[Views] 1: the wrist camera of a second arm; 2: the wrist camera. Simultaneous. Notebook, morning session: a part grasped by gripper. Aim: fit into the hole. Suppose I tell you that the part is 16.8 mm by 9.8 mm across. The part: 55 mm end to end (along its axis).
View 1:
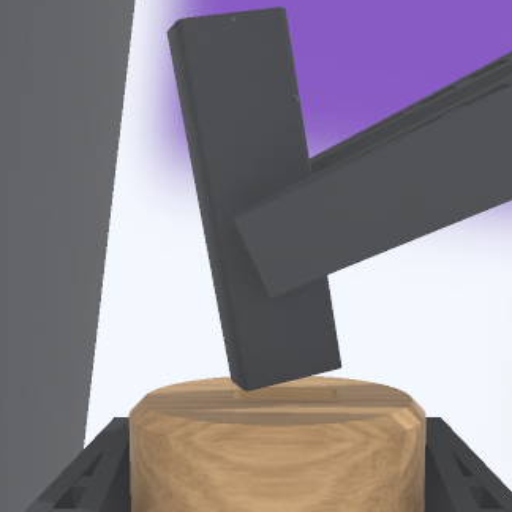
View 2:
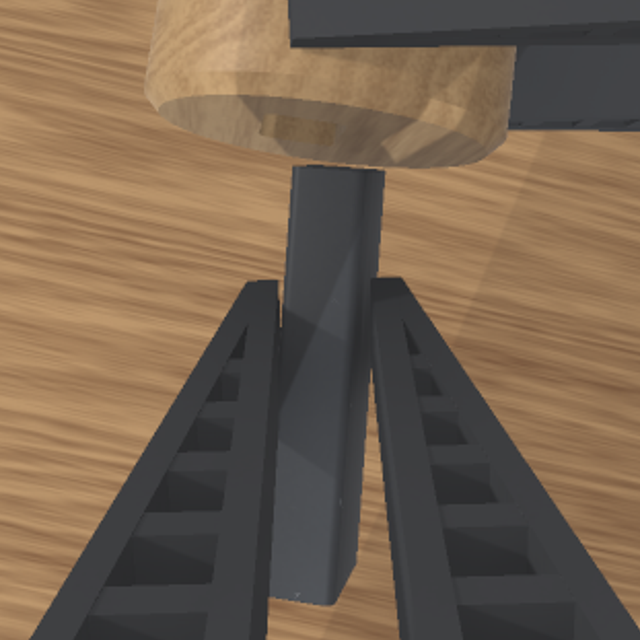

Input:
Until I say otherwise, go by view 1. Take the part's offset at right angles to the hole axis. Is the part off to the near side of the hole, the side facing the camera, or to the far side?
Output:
near

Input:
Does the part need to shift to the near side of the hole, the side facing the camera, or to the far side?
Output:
far

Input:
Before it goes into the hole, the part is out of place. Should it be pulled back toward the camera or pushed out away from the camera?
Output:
Pushed out

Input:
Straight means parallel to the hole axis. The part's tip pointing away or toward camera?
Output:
away

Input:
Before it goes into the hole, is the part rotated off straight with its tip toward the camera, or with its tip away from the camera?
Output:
It's rotated with its tip away from the camera.

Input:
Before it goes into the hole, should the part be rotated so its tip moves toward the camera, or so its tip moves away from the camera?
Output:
It should be rotated so its tip moves toward the camera.

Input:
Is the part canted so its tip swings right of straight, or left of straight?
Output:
Right
